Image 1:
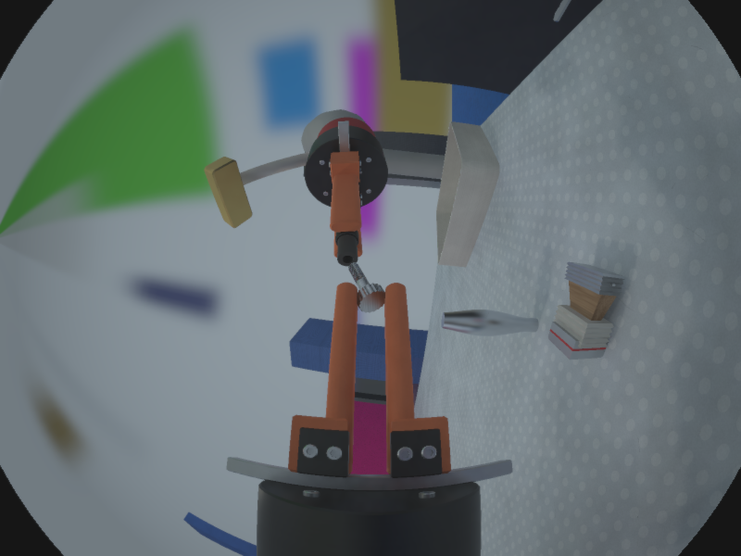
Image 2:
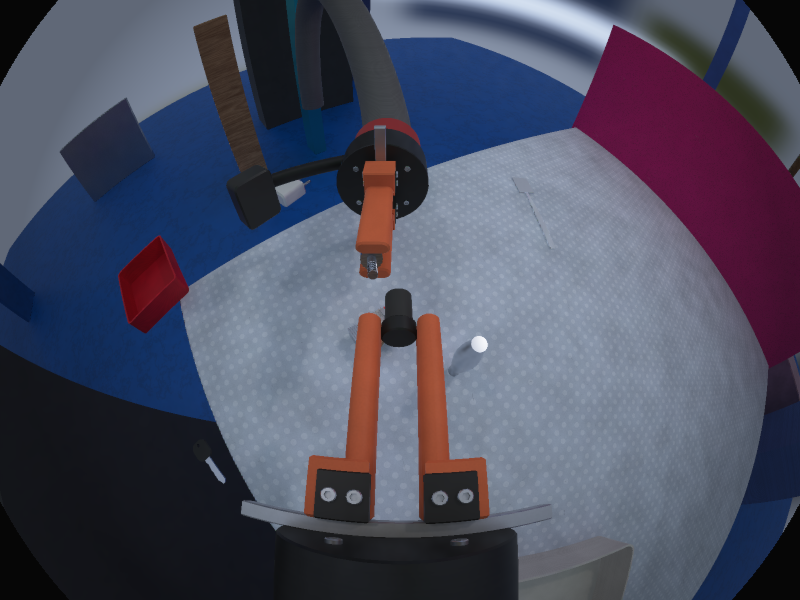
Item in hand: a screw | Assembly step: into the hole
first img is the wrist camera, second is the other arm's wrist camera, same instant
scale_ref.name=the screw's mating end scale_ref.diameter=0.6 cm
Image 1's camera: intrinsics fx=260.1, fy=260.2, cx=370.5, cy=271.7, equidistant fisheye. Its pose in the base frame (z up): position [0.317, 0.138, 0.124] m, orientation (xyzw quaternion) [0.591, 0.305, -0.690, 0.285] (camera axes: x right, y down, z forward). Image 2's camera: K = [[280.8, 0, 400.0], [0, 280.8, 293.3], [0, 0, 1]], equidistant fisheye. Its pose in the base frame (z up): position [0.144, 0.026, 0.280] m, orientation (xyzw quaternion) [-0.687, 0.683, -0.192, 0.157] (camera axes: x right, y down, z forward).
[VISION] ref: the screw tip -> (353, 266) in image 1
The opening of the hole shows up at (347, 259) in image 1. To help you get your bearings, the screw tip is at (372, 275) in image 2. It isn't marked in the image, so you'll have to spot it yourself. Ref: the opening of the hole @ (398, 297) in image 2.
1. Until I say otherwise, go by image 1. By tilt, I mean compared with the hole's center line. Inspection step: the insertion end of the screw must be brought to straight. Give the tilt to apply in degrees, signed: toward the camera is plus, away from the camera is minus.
7°
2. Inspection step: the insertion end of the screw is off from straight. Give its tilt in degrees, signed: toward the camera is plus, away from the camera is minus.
-7°
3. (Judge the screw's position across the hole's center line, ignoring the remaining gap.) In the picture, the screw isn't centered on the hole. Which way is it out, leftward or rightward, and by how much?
Rightward, 3.1 mm
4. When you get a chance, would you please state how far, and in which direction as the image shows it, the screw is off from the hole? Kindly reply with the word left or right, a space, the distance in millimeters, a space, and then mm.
right 3.1 mm
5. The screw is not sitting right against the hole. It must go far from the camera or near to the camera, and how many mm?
Far from the camera, by 13.8 mm.
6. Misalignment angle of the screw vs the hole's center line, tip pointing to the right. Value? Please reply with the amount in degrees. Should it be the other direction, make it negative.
-18
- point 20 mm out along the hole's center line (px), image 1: (348, 284)
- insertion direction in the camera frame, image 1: [-0.08, -0.75, 0.65]
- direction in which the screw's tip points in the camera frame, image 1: [-0.39, -0.62, 0.68]
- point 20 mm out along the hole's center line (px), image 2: (397, 268)
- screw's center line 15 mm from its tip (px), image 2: (371, 263)
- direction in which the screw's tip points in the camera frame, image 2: [0.13, 0.50, -0.86]
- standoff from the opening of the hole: 18.9 mm
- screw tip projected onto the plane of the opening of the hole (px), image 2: (371, 301)
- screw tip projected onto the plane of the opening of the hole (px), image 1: (352, 243)
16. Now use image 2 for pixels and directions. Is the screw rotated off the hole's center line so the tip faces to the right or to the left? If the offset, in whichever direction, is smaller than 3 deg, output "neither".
right
